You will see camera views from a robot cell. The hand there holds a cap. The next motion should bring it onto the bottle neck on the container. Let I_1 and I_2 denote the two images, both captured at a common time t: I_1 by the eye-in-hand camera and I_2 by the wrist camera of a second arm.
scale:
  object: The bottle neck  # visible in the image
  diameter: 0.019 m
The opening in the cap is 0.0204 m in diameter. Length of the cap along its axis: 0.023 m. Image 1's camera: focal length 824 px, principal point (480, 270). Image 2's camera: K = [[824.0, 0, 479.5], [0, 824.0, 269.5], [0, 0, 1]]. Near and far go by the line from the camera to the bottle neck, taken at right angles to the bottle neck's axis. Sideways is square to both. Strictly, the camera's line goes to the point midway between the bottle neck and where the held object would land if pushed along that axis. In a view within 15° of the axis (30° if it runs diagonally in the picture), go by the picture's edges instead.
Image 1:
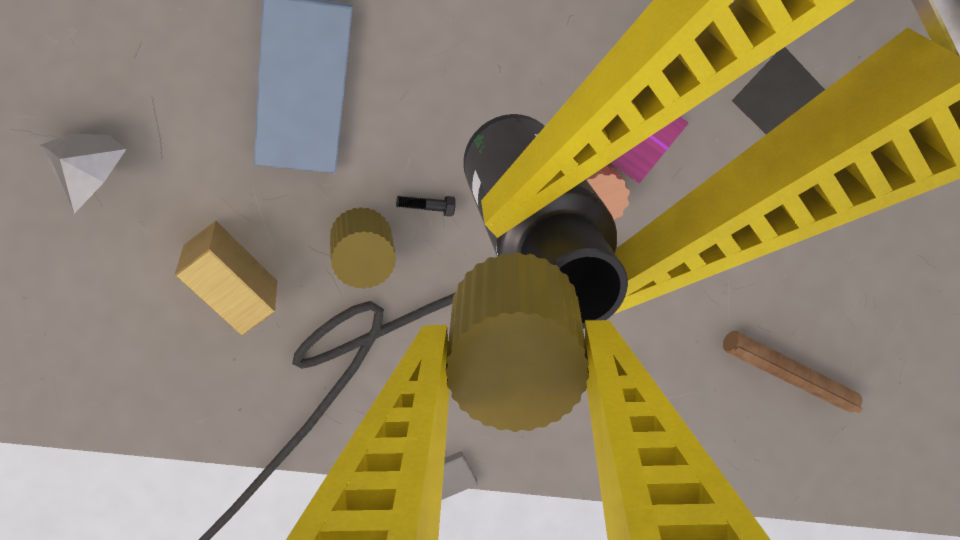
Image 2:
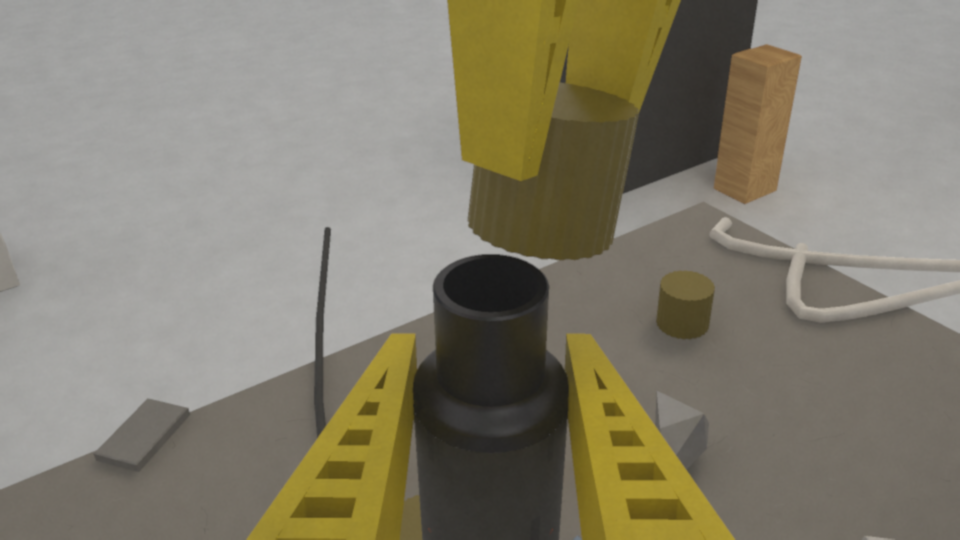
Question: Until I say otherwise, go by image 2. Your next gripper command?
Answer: Tilt the cap's tail end 6.5° to the left and 8.2° nearer to the camera, pivoting on its leading end. Move the cap 8.0 mm to the left and 12.7 mm nearer to the camera. Then slide it straight on.
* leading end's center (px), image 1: (515, 309)
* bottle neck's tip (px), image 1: (583, 290)
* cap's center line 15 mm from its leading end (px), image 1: (516, 350)
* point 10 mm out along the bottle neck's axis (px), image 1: (597, 315)
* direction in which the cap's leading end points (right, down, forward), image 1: [0.02, -0.46, 0.89]
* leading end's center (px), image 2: (540, 228)
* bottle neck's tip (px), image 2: (490, 283)
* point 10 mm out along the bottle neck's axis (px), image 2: (490, 230)
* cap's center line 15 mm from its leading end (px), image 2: (553, 145)
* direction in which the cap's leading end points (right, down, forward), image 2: [-0.11, 0.90, 0.43]
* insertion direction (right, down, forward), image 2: [0.01, 0.83, 0.55]
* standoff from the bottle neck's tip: 3.1 mm
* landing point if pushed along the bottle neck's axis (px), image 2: (539, 243)
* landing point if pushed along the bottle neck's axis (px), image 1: (512, 301)
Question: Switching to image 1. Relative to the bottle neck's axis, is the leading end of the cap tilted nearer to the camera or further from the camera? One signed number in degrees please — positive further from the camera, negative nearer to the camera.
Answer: 4.6
